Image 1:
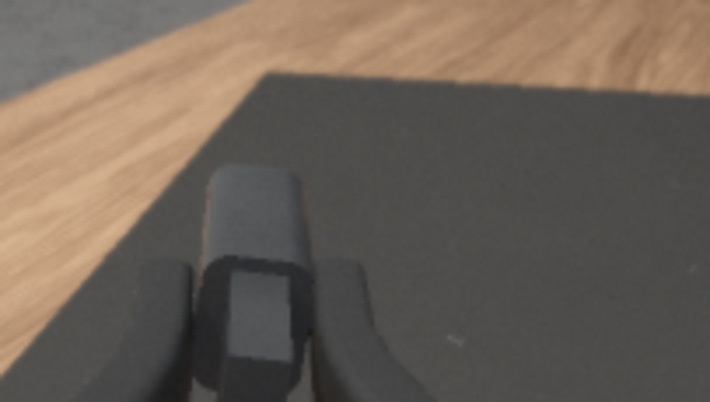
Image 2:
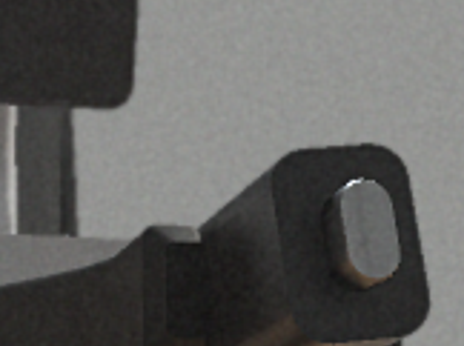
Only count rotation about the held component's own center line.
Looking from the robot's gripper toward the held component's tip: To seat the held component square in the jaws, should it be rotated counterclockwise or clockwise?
Counterclockwise
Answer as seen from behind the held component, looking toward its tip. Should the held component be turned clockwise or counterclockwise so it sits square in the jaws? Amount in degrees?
7° counterclockwise
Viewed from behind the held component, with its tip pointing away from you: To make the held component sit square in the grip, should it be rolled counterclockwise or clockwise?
Counterclockwise
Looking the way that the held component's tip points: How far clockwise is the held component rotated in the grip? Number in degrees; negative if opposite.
7
